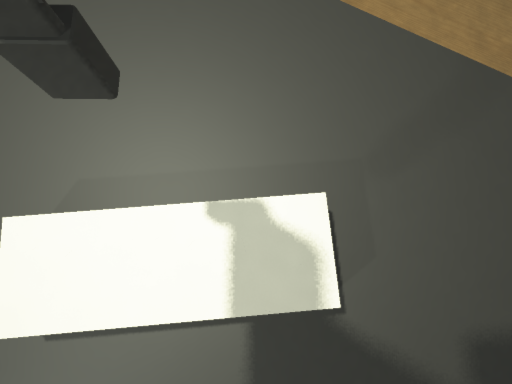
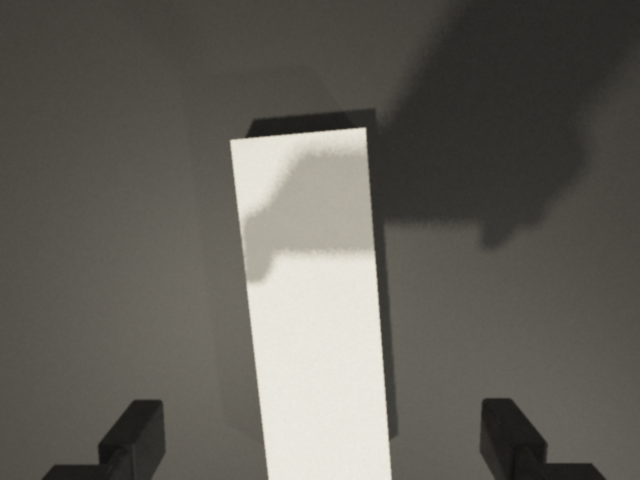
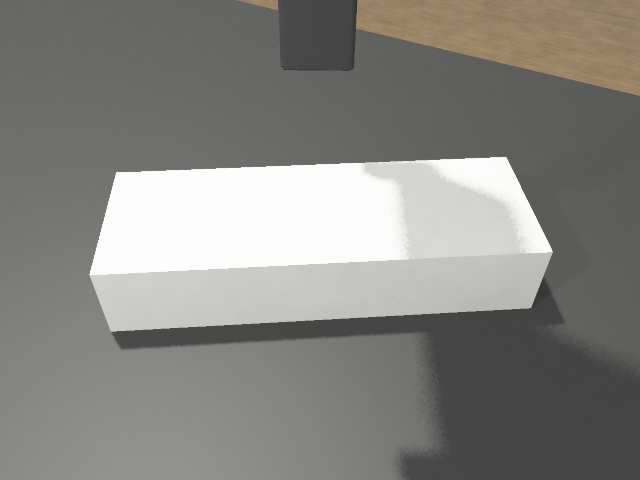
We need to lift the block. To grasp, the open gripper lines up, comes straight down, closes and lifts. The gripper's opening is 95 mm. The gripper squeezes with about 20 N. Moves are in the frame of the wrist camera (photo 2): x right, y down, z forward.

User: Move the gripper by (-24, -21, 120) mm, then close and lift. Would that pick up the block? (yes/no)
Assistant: no

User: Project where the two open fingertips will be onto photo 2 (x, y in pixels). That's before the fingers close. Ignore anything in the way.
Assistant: (190, 304) and (364, 303)

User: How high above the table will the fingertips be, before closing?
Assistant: 12 mm

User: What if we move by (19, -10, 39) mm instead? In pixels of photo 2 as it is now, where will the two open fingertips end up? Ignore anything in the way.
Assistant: (247, 362) and (497, 361)

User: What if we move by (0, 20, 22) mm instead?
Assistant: (184, 460) and (459, 460)
